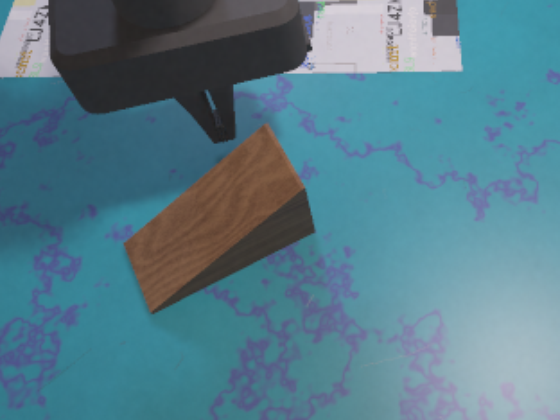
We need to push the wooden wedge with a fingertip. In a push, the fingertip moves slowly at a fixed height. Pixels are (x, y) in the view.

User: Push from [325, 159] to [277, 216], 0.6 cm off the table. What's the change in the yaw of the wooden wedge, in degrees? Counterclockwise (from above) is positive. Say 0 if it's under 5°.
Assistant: -15
